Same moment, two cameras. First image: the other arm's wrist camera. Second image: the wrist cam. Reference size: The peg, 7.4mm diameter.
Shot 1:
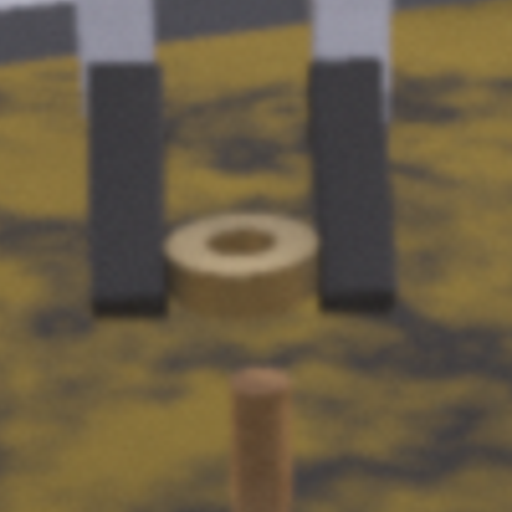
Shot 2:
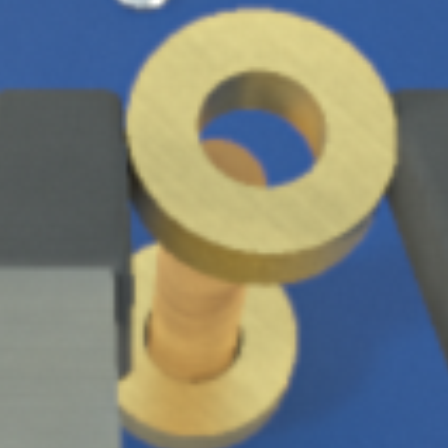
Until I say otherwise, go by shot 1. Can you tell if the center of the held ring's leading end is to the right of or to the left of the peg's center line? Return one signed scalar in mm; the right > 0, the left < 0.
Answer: -2
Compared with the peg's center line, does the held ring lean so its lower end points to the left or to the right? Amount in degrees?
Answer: 2° right
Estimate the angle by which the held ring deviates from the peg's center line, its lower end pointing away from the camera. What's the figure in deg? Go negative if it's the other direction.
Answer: 3
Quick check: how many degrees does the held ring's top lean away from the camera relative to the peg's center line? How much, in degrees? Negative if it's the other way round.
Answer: -3
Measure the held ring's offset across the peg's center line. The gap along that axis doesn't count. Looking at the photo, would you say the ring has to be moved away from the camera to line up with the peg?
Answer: No
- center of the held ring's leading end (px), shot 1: [243, 288]
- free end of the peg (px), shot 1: [260, 381]
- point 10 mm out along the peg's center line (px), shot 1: [260, 302]
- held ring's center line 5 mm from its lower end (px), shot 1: [241, 248]
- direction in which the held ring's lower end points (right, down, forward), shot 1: [0.04, 0.84, 0.55]
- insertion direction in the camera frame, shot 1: [0.00, 0.87, 0.50]
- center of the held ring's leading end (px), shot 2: [252, 166]
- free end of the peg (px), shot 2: [215, 187]
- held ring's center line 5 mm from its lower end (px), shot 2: [261, 133]
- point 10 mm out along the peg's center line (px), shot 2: [223, 132]
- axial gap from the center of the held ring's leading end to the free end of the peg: 11 mm
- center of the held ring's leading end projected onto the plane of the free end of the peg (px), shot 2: [242, 223]
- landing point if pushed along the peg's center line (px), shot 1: [244, 372]
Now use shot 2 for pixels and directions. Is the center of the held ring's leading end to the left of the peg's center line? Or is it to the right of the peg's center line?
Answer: right
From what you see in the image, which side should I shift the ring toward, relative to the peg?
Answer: The left
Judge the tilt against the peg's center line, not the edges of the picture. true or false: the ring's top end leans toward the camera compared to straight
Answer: false
